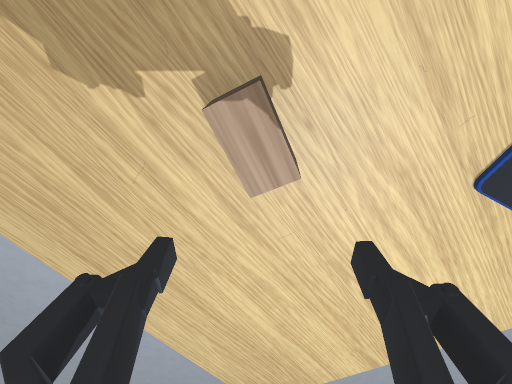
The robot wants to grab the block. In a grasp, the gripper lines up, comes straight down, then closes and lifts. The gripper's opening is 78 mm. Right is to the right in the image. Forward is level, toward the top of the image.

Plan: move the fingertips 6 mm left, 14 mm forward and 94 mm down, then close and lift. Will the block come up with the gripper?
No
